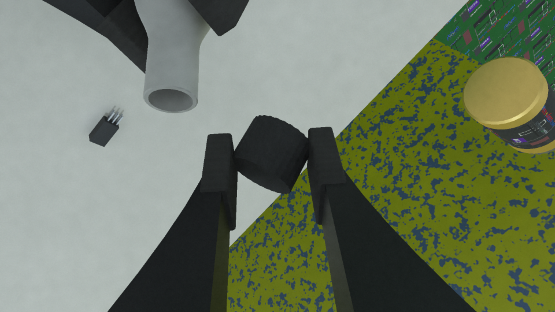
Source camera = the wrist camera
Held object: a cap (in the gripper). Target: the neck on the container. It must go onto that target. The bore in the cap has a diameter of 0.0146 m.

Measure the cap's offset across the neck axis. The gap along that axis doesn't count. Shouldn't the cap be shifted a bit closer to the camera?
Yes
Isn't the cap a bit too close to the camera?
No
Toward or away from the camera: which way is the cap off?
Away from the camera
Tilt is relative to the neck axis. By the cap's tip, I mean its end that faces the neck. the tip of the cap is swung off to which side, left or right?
right
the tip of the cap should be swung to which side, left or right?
left
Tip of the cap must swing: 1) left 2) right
1
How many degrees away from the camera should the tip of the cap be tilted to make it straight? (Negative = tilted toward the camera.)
5°
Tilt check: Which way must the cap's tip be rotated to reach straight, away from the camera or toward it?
The tip must be rotated 5° away from the camera.
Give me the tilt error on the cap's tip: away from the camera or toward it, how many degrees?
Toward the camera, 5°
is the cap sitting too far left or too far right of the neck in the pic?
too far right
